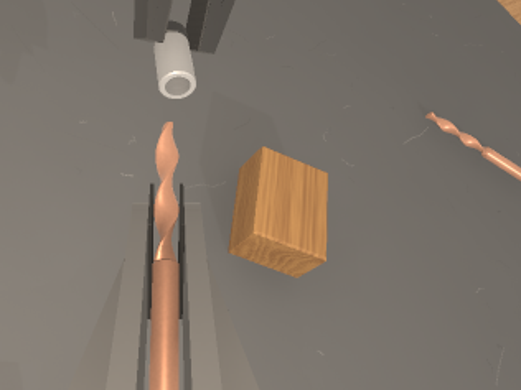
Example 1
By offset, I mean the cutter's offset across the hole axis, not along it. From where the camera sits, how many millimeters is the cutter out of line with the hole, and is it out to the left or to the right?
4.3 mm, to the left
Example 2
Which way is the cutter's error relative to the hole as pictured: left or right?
Left
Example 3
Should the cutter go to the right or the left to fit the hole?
It should go to the right.
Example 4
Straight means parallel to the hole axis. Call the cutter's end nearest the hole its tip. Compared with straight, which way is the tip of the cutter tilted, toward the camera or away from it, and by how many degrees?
Toward the camera, 7.9°
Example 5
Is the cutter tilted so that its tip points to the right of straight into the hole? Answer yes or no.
yes
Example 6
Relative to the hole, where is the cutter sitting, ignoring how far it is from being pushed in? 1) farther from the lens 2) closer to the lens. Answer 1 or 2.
1
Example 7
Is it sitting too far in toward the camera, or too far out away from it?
Too far out away from it
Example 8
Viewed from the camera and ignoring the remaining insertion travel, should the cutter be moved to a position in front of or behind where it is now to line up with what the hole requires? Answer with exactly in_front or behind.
in_front
